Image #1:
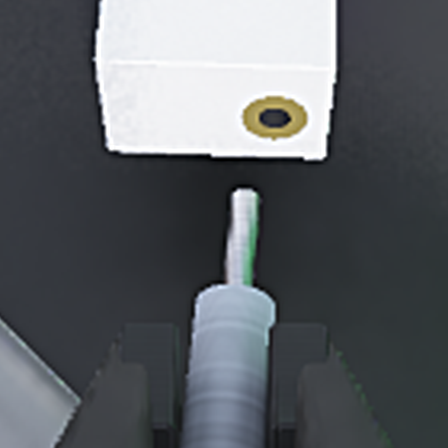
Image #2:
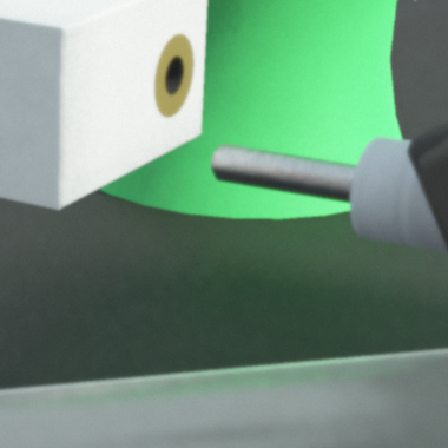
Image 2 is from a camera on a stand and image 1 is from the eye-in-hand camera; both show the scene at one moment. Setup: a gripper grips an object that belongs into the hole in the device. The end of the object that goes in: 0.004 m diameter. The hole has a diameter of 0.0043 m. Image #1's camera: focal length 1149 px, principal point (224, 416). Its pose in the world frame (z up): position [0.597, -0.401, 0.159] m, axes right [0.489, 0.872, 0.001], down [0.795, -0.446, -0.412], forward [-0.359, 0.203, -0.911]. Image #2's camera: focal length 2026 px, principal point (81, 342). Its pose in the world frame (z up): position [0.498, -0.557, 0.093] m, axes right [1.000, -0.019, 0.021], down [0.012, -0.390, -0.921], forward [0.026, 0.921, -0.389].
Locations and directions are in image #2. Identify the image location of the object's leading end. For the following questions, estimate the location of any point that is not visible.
(217, 161)
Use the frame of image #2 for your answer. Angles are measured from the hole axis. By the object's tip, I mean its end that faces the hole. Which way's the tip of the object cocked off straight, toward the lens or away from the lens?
Away
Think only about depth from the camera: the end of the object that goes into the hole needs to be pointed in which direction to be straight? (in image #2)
Toward the camera
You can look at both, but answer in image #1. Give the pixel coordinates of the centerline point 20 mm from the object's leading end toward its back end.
(234, 319)
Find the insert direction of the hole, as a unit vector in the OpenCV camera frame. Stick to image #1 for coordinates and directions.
[0.04, -0.91, 0.41]
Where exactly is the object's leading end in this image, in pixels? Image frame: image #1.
(246, 195)
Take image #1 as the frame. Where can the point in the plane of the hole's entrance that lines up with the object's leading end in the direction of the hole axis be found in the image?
(247, 151)
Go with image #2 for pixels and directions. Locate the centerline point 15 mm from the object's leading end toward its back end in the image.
(345, 182)
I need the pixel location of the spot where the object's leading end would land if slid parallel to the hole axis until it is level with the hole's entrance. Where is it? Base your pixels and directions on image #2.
(156, 149)
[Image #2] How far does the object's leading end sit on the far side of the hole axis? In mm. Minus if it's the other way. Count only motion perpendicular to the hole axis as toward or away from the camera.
-1.0
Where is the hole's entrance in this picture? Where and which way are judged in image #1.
(274, 118)
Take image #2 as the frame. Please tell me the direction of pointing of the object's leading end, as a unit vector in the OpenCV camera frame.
[-0.84, -0.19, 0.51]
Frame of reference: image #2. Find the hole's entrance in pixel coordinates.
(174, 75)
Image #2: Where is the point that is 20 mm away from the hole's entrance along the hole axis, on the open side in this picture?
(345, 105)
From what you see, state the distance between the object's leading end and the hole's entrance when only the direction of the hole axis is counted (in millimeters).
7.4
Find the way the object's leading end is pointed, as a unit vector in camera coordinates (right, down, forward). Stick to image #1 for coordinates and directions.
[0.08, -0.89, 0.45]
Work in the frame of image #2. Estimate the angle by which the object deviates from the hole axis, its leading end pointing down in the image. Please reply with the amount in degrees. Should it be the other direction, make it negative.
1
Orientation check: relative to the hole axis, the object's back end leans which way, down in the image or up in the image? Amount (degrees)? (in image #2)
1° up
